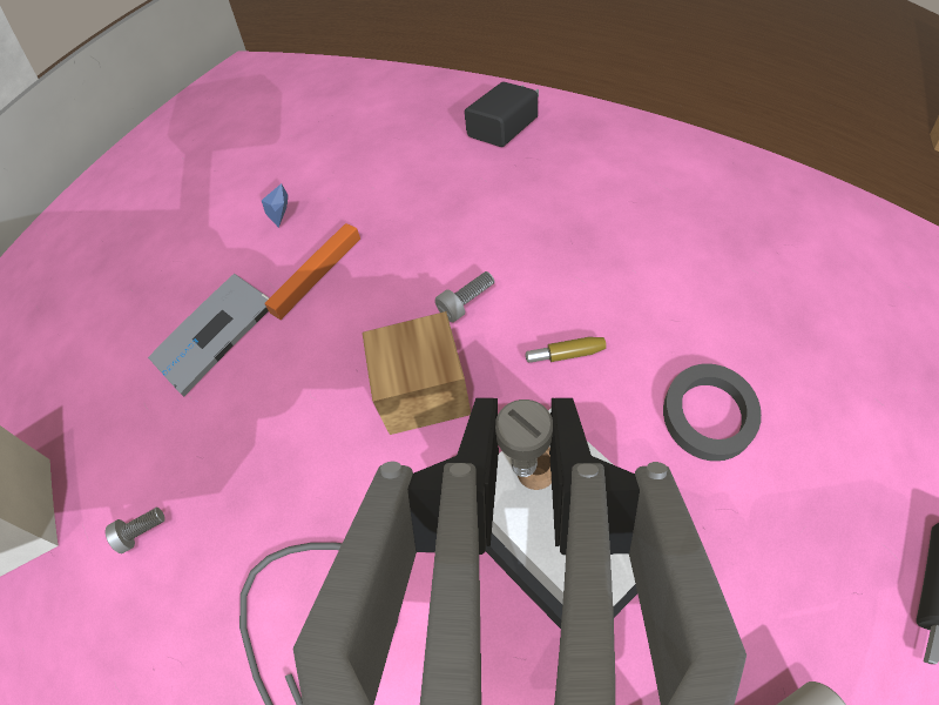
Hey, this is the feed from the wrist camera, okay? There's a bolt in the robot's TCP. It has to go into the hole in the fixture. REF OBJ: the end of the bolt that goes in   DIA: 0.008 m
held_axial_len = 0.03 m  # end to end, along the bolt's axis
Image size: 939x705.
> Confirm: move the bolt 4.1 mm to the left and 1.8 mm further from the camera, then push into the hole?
No. That move goes the wrong way. Move the bolt 4.1 mm to the right and 1.8 mm further from the camera. Then push it straight in.
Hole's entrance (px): [537, 462]
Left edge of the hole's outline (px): [523, 461]
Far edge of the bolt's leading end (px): [524, 454]
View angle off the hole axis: 22°
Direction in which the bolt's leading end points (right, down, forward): [0.09, 0.55, 0.83]
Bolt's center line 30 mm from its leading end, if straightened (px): [524, 423]
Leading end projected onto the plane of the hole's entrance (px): [523, 466]
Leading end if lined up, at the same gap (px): [537, 460]
